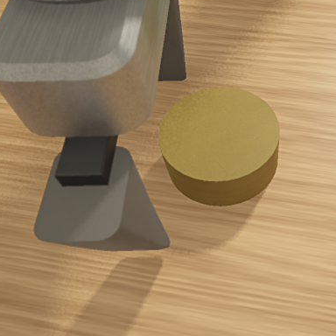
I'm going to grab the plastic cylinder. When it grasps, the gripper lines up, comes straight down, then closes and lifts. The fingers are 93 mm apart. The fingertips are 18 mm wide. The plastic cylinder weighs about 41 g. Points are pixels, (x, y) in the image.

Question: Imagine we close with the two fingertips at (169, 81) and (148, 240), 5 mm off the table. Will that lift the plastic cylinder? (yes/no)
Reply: no
